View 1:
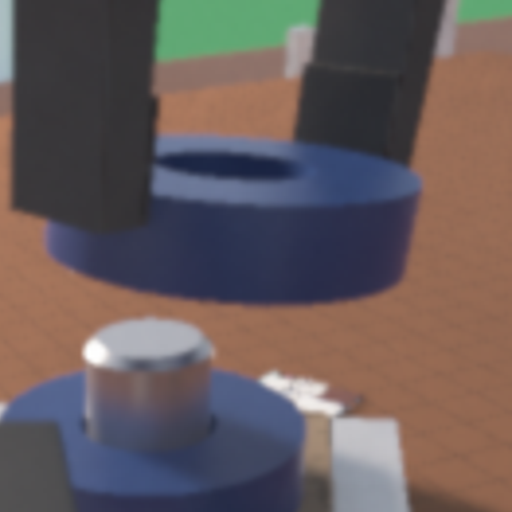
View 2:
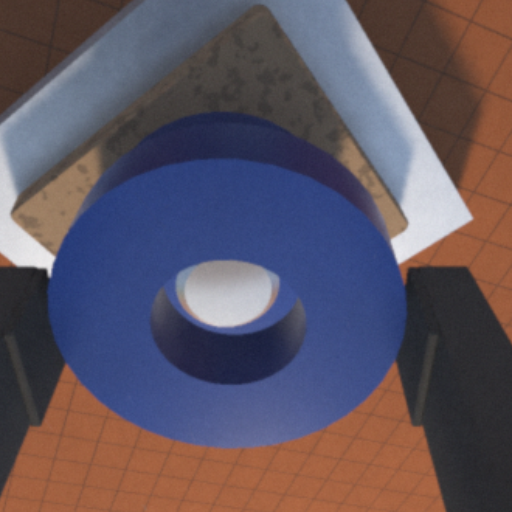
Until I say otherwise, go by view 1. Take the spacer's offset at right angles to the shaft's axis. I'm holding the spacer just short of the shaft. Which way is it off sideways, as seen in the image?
Right.
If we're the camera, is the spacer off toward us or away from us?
toward us
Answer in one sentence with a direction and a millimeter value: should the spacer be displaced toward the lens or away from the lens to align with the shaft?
It should be displaced 11.6 mm away from the lens.
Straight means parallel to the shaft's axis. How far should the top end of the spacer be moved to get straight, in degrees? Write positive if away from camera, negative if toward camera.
-3°
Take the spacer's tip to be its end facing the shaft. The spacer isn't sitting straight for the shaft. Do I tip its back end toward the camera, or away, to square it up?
Toward
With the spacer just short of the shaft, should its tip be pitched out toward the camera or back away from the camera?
Back away from the camera
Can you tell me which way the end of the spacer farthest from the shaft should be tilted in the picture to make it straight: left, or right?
Left
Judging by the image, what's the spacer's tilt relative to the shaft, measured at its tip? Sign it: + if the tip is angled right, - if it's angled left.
-5°
